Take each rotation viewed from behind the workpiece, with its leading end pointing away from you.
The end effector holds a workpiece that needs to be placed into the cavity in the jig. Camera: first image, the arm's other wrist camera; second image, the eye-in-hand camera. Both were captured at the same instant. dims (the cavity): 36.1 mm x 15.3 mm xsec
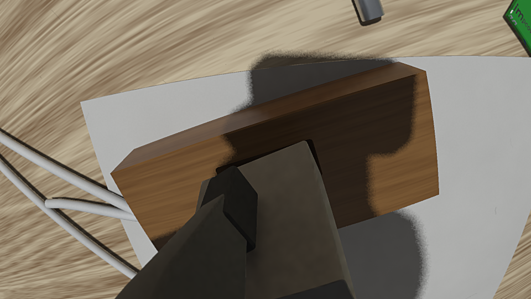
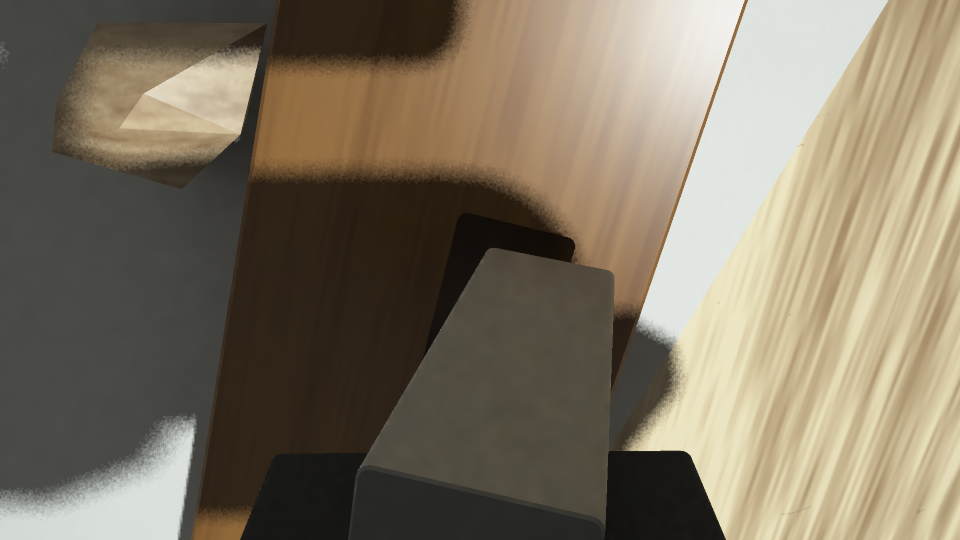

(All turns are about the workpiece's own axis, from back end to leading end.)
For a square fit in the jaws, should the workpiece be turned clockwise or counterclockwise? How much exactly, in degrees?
Counterclockwise, 9°
